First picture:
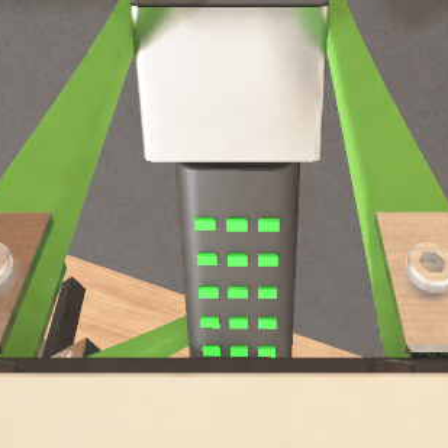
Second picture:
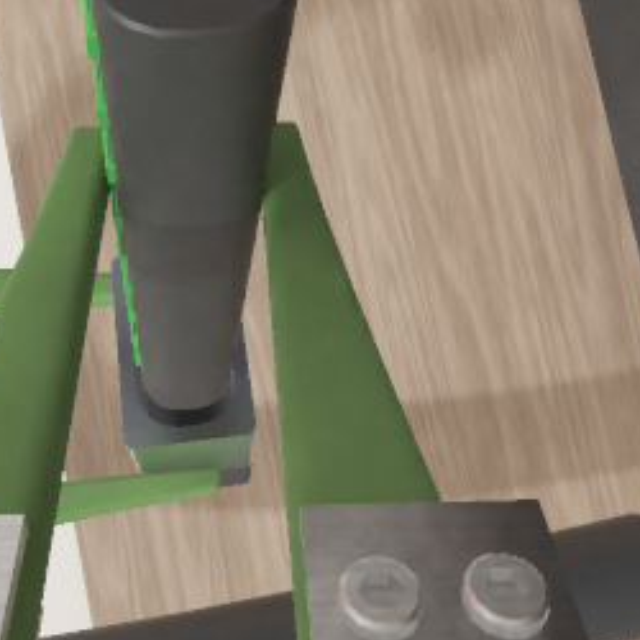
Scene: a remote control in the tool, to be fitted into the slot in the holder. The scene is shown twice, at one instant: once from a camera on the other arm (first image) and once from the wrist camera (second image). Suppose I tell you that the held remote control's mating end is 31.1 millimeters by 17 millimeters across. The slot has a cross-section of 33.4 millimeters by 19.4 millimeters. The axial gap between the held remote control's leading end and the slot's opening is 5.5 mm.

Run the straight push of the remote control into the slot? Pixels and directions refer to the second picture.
Not yet. Tilt the remote control's back end 3 degrees left, pivoting on its leading end. Then guide it straight in.
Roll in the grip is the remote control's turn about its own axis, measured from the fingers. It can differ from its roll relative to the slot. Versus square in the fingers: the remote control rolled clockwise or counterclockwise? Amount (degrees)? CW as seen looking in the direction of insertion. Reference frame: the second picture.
Counterclockwise, 6 degrees
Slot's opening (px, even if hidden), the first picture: (234, 128)
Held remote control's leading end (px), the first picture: (237, 145)
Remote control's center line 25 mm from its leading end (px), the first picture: (238, 221)
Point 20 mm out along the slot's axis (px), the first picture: (235, 194)
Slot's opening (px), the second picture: (180, 341)
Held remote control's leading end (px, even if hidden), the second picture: (181, 330)
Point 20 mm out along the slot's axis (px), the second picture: (175, 309)
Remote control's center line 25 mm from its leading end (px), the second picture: (181, 285)
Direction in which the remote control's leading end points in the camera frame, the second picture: [-0.05, 0.45, 0.89]
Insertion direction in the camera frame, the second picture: [0.00, 0.44, 0.90]
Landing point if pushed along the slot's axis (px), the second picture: (183, 338)
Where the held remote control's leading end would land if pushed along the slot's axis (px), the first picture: (237, 126)
